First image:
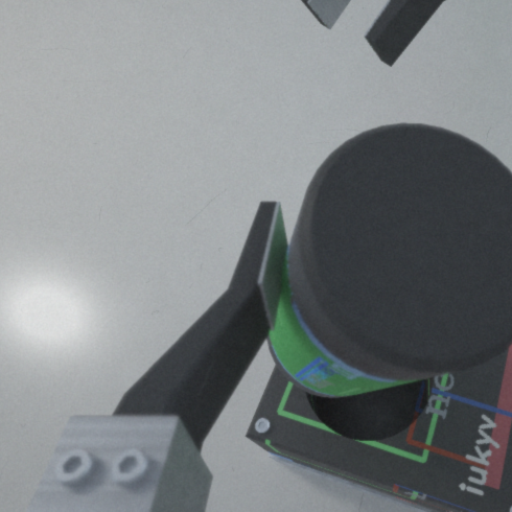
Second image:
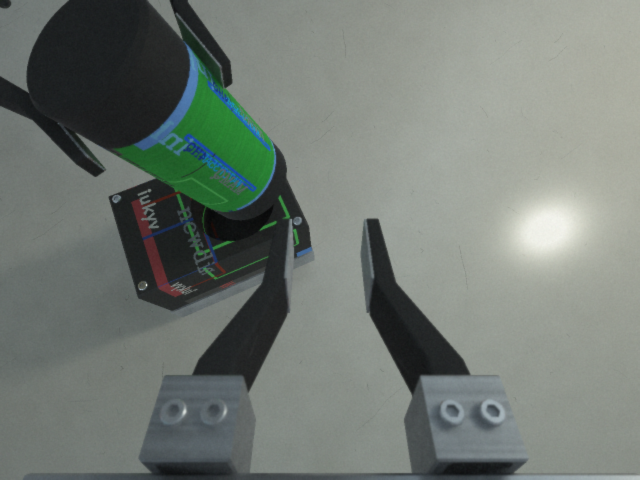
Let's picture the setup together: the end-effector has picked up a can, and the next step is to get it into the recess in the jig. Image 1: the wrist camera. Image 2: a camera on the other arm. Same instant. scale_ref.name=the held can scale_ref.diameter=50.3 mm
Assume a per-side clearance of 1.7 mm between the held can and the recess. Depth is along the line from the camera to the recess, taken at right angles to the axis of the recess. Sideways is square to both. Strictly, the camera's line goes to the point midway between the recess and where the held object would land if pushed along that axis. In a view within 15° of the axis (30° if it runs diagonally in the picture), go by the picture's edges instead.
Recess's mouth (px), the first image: [368, 371]
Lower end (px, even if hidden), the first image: [334, 327]
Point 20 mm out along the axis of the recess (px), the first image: [367, 357]
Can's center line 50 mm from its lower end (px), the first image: [364, 299]
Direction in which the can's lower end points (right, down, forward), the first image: [-0.27, 0.33, 0.90]
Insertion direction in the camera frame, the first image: [0.00, 0.50, 0.86]
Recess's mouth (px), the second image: [232, 201]
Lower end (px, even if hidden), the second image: [248, 179]
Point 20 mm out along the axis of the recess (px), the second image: [224, 187]
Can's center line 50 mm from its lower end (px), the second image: [194, 136]
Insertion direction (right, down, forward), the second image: [0.01, 0.32, 0.95]
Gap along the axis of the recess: 28 mm
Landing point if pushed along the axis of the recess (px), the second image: [256, 199]
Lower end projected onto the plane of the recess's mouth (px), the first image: [339, 350]

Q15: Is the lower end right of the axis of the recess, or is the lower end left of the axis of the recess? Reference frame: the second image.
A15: Right

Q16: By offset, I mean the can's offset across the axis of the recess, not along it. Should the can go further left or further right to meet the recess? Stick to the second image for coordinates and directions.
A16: left

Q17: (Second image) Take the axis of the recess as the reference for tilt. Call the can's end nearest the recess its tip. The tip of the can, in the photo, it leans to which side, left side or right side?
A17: right

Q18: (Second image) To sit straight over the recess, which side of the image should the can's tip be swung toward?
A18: Left

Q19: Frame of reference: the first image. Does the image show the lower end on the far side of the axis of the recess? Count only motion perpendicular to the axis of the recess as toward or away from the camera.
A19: Yes
